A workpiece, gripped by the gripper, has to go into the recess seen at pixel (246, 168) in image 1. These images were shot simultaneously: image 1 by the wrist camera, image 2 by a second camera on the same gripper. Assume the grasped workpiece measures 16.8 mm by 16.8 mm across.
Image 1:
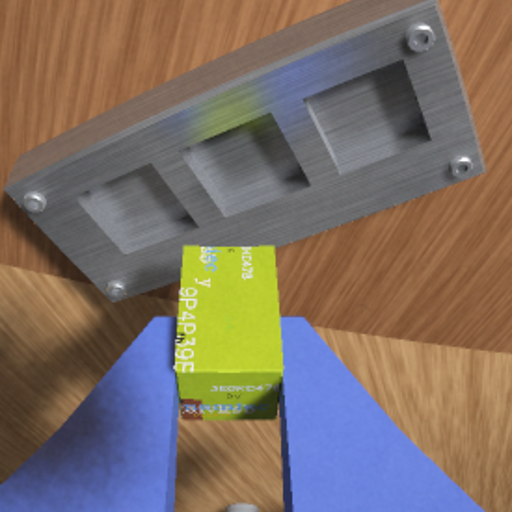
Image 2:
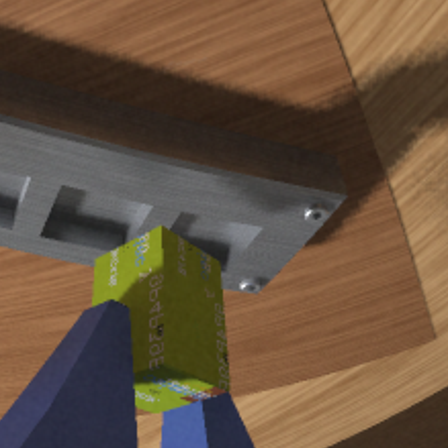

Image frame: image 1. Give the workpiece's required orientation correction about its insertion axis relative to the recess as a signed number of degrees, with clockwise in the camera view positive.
-27.3°
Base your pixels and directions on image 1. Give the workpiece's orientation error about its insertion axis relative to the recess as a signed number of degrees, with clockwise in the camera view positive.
27.3°
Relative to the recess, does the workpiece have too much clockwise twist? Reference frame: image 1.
Yes.
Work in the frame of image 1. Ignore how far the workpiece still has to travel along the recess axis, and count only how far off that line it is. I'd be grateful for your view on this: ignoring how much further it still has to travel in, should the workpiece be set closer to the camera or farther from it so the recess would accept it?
closer
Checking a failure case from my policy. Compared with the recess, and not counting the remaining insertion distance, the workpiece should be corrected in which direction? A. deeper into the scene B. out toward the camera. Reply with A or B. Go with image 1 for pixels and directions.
B
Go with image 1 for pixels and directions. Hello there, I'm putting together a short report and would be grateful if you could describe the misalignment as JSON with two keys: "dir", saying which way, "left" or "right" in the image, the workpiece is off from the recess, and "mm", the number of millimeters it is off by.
{"dir": "left", "mm": 3}
